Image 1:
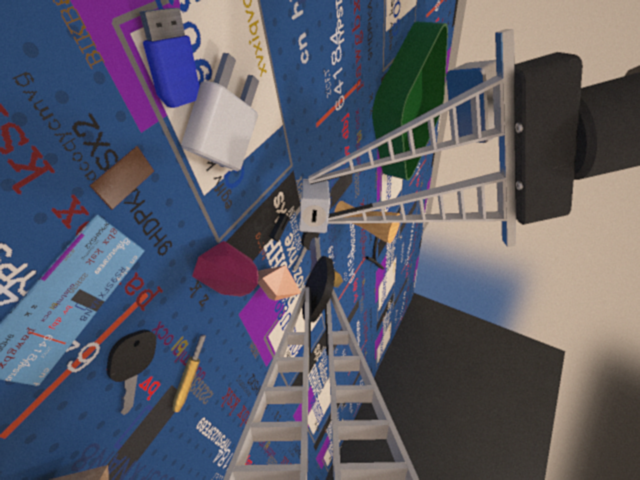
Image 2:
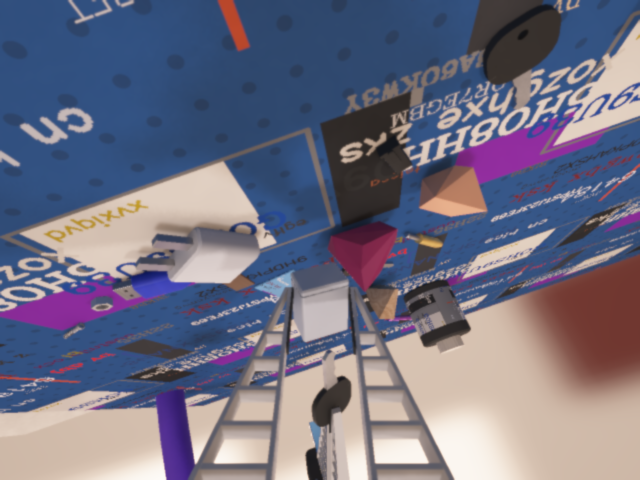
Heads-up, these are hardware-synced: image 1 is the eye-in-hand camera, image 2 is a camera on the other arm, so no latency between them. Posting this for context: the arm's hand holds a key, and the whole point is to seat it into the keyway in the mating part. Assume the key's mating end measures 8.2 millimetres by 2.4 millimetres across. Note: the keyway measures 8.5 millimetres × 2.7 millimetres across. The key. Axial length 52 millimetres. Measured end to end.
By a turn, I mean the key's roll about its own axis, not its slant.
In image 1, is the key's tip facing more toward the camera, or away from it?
away

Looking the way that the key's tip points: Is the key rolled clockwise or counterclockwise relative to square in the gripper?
clockwise
